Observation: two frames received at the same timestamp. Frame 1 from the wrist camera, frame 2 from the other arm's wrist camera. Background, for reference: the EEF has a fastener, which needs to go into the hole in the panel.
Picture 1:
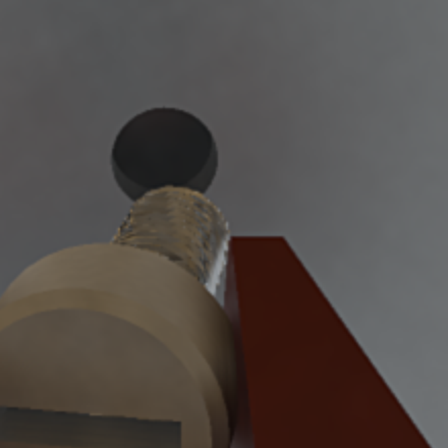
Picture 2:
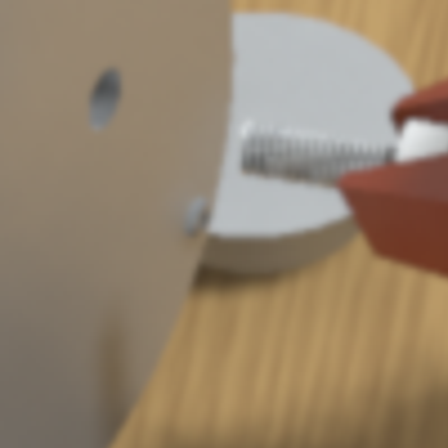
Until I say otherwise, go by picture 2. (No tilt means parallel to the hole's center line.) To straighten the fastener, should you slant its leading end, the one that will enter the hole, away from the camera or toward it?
away
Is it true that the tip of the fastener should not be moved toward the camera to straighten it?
Yes
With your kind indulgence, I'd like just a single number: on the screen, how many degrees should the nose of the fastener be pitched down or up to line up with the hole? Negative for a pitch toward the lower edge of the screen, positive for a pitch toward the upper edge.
+9.3°
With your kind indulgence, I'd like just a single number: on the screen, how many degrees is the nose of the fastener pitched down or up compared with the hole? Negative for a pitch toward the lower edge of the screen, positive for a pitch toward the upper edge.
-9.3°
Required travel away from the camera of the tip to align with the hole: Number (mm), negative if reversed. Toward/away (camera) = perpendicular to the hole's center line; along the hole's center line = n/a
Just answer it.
-0.5
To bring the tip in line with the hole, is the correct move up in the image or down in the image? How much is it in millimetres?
up, 0.2 mm
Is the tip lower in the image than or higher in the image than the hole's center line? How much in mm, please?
lower, 0.2 mm
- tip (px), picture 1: [177, 236]
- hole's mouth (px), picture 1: [164, 159]
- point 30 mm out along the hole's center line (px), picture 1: [186, 275]
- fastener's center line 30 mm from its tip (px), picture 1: [88, 418]
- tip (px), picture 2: [244, 147]
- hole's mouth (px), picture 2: [105, 98]
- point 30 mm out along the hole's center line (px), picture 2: [286, 161]
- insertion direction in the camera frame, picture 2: [-0.91, -0.34, 0.23]
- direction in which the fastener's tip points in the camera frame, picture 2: [-0.98, -0.18, 0.11]
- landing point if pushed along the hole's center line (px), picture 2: [106, 100]
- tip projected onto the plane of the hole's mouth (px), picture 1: [162, 154]
